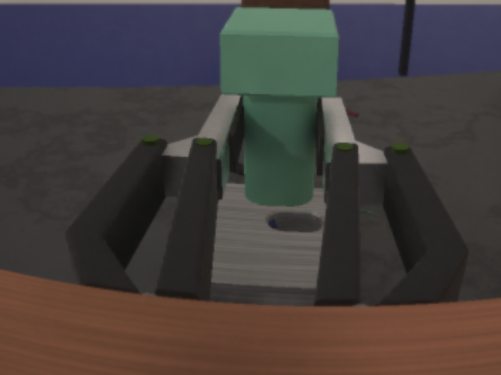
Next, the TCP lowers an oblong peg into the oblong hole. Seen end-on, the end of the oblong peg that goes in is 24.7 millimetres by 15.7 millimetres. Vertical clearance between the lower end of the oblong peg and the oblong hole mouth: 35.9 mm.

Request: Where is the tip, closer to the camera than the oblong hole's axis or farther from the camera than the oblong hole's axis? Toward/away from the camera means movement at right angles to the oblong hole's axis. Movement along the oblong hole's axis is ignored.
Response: closer
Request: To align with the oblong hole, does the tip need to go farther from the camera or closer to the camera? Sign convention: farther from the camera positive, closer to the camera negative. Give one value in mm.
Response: +37.5
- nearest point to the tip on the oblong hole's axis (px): (300, 151)
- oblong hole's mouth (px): (295, 220)
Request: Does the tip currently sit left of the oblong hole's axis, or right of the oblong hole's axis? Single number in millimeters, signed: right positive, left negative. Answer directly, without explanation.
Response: -7.2
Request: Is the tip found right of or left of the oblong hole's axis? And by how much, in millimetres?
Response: left, 7.2 mm
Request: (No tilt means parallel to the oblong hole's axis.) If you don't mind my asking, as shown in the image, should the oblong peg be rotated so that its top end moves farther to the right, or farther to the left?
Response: Its top end should move 2° farther to the right.
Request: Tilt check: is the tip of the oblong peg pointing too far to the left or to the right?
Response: right
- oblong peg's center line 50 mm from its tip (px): (280, 64)
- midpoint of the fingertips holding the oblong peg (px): (280, 113)
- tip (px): (279, 195)
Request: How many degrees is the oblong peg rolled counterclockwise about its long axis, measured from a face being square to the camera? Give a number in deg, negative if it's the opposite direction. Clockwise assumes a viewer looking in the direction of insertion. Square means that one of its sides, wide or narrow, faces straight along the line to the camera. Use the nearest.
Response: -2
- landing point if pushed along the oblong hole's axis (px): (274, 270)
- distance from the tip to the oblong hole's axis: 38.2 mm
